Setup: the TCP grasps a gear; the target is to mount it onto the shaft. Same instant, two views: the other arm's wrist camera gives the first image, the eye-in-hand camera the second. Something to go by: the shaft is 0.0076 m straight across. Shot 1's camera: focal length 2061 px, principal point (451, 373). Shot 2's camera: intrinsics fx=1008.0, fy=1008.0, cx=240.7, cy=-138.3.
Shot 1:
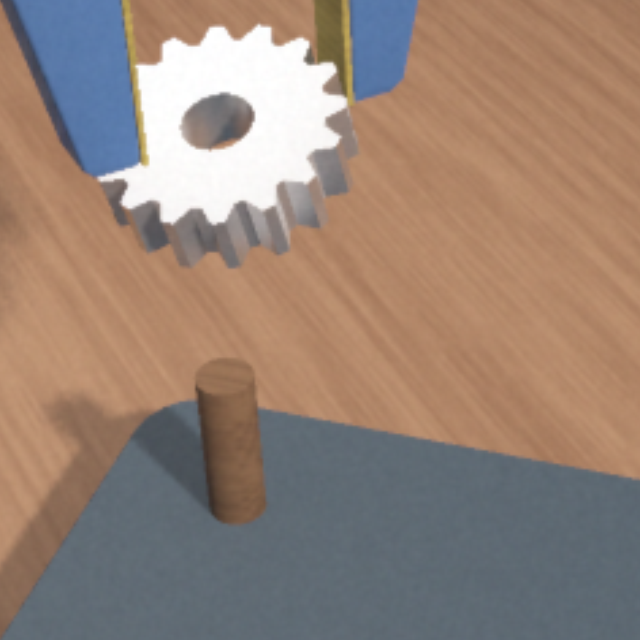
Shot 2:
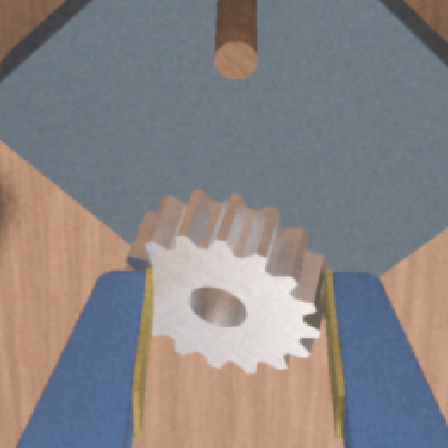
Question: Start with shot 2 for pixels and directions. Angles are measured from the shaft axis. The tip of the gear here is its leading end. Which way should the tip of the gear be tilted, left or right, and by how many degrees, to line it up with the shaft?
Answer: Left, 14 degrees
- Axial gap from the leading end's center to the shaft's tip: 37.0 mm
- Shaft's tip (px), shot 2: (236, 60)
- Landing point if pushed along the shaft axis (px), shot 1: (257, 420)
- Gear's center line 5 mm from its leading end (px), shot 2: (223, 289)
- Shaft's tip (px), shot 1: (224, 376)
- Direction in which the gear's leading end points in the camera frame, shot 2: [0.25, -0.51, 0.82]
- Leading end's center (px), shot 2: (232, 260)
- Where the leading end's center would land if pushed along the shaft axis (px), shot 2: (235, 109)
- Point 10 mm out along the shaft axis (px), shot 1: (217, 312)

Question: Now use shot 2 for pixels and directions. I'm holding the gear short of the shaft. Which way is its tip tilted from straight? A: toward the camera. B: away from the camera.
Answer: A

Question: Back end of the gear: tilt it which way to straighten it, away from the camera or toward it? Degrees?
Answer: Toward the camera, 11°
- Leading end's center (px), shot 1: (233, 167)
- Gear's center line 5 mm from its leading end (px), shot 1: (223, 138)
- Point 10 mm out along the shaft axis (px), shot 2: (235, 93)

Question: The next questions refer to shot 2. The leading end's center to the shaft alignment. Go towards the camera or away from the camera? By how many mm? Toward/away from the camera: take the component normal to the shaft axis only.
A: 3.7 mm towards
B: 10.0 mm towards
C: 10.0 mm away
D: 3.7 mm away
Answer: B

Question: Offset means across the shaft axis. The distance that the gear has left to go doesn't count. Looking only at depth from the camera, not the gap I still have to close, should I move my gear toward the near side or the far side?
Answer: Toward the near side.

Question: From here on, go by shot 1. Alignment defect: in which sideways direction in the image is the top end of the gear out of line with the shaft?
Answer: Left

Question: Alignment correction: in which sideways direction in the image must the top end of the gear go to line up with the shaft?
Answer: Right
